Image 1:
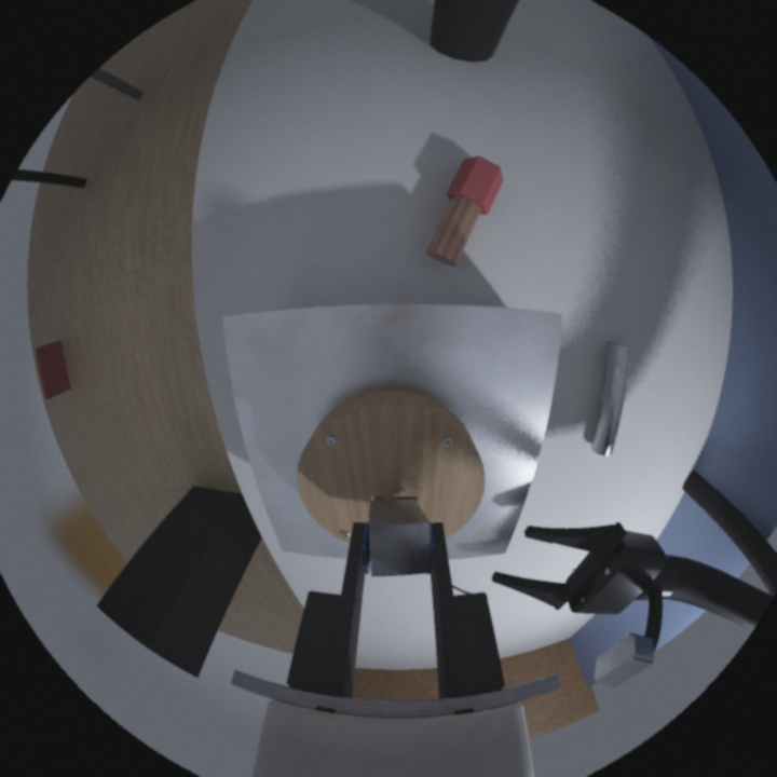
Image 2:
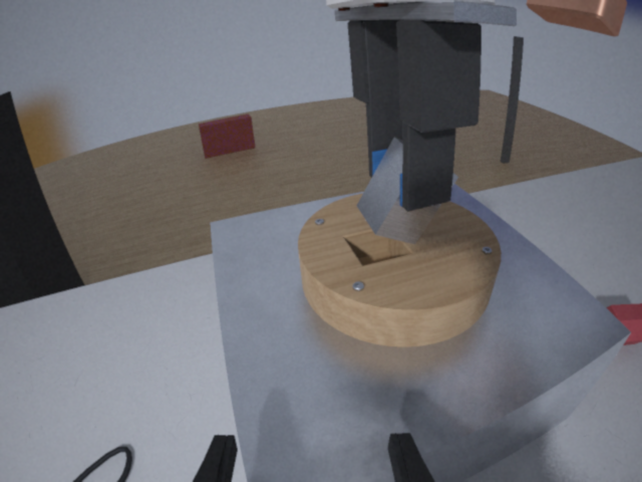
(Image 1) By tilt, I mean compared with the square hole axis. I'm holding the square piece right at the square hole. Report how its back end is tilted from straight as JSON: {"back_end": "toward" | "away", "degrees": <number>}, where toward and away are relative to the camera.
{"back_end": "toward", "degrees": 27}
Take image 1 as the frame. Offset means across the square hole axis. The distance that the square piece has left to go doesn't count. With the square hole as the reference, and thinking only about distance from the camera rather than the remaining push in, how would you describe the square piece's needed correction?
Further from the camera
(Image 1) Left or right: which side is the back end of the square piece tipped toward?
Right
